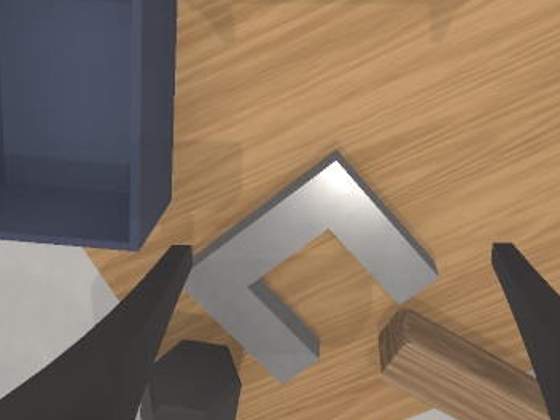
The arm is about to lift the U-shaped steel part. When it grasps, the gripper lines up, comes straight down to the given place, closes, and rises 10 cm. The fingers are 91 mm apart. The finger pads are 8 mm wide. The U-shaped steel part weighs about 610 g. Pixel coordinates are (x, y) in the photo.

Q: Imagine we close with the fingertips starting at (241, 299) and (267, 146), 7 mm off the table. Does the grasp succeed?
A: No
